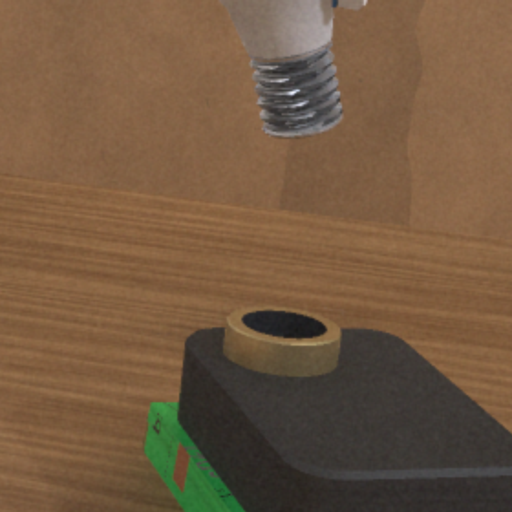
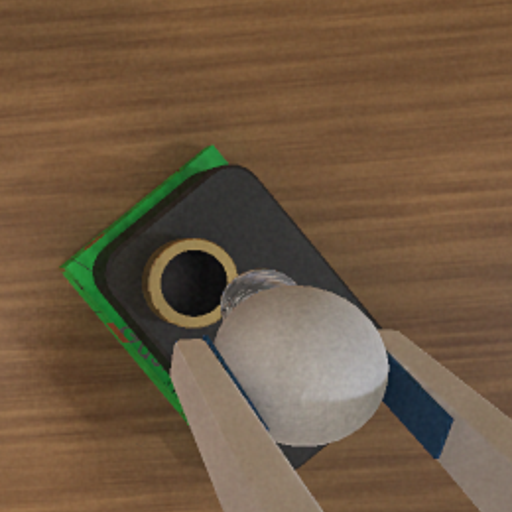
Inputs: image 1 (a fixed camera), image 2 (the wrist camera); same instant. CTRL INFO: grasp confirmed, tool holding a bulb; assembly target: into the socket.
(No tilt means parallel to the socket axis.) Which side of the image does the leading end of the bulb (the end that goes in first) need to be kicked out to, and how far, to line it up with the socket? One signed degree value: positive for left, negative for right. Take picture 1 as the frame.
16°

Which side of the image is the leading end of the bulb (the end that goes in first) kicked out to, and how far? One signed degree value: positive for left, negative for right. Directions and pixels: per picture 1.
-16°

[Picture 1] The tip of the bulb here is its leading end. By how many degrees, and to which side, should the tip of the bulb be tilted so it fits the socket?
16° to the left

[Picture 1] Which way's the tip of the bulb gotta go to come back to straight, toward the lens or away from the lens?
Toward

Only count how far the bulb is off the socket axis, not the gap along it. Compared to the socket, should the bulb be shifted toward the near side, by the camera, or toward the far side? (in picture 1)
Toward the far side, 2.7 mm.

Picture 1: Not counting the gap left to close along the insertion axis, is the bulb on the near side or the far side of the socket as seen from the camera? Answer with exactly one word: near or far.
near

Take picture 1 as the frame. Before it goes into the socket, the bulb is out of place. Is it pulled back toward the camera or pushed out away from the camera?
Pulled back

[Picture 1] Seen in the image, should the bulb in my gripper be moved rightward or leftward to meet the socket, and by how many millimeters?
Rightward, 1.3 mm

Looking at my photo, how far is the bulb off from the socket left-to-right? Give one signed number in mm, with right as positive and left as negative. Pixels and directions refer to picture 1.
-1.3 mm
